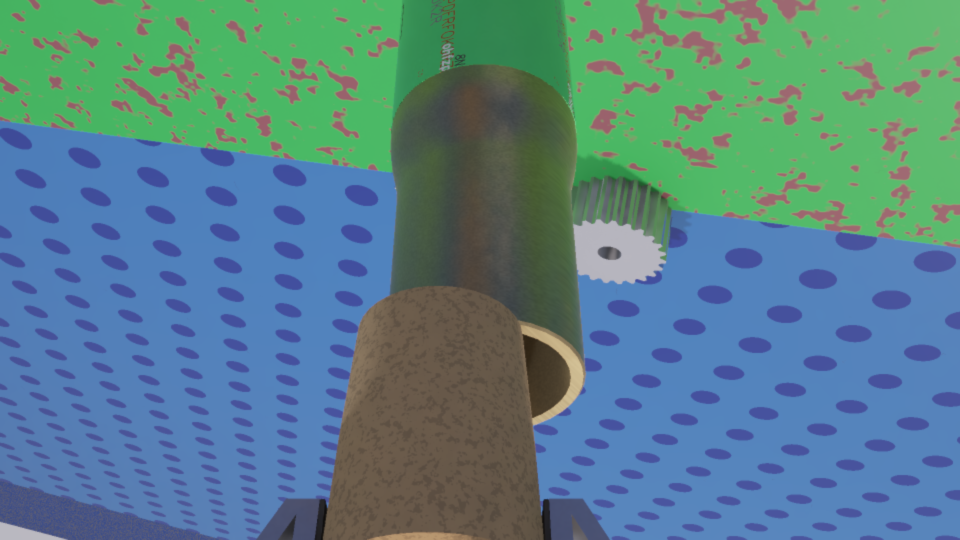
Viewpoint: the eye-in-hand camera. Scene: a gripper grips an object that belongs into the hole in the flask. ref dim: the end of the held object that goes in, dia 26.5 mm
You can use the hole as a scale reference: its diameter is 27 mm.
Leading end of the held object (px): (440, 338)
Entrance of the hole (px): (484, 381)
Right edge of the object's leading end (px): (522, 339)
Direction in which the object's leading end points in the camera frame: [0.00, -0.76, 0.65]
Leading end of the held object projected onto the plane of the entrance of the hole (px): (440, 332)

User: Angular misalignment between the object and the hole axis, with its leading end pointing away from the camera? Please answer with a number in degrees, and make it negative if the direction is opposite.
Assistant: 0

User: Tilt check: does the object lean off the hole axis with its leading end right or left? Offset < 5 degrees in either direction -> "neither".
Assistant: neither

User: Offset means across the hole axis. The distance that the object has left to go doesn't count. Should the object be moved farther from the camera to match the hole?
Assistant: Yes

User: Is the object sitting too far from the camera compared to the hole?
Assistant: No

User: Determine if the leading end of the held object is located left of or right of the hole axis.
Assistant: Left

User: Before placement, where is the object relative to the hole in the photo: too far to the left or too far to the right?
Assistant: It's too far to the left.
